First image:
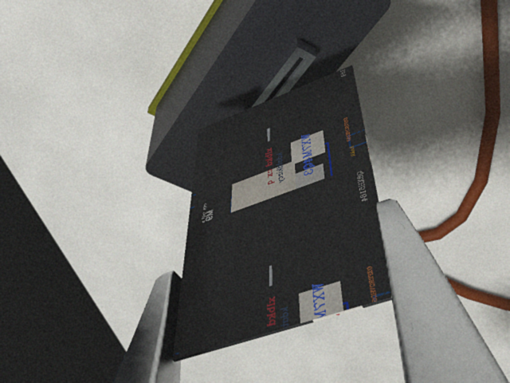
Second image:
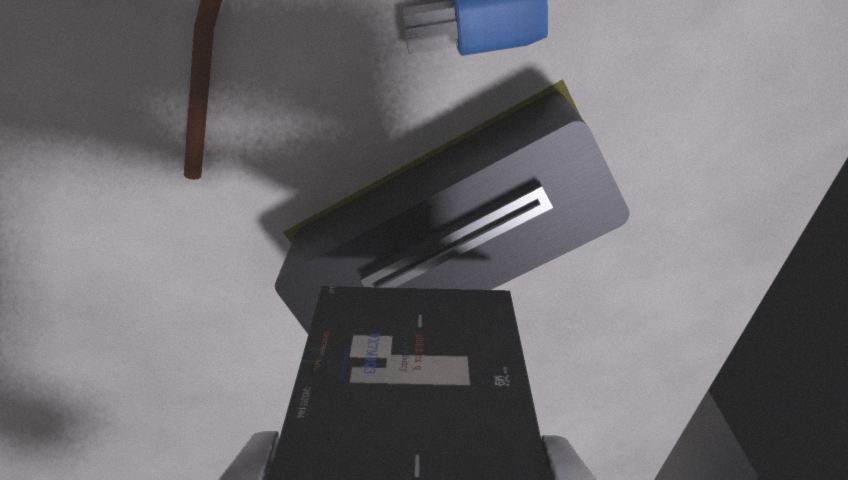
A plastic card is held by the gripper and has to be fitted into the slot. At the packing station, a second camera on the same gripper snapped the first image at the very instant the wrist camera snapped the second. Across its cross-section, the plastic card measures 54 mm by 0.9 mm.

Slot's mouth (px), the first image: (256,116)
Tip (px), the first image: (272,99)
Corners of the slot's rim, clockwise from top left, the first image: (298,59), (301,61), (220,165), (217,164)
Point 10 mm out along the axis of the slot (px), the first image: (256,135)
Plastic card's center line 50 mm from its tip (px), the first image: (275,213)
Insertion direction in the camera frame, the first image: [0.00, -0.71, 0.71]
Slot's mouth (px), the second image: (454,244)
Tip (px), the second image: (415,289)
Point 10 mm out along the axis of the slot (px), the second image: (455,260)
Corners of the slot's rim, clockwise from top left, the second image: (376,282), (534,201), (536,205), (378,285)
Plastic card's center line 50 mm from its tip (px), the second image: (412,401)
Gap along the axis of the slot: 9.0 mm
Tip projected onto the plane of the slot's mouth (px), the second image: (416,274)
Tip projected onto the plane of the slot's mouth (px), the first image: (272,82)

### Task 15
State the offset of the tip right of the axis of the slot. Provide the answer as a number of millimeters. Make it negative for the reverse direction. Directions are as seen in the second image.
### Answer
-11.5

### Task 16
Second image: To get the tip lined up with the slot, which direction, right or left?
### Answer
Right

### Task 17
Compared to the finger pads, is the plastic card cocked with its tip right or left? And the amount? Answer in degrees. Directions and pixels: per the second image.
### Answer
Right, 1°

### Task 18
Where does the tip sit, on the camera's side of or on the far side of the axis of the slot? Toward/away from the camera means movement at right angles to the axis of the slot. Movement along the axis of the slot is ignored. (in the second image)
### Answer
Far side

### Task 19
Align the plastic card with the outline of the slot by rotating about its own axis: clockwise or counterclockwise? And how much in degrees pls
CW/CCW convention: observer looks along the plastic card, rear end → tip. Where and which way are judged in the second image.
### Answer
Counterclockwise, 31°

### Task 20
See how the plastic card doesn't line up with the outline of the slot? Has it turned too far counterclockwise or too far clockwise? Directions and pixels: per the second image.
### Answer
clockwise

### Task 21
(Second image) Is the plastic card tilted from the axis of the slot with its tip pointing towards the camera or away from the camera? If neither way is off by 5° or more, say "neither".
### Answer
neither

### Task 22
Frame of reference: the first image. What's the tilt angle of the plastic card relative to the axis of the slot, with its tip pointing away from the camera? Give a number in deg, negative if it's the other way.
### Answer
1
